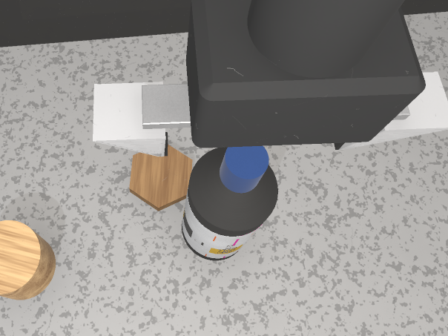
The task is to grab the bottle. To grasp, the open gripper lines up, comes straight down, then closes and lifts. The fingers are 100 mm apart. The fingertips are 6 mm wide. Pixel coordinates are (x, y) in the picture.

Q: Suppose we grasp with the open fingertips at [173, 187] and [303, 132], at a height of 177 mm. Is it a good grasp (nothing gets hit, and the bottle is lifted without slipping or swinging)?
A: Yes.
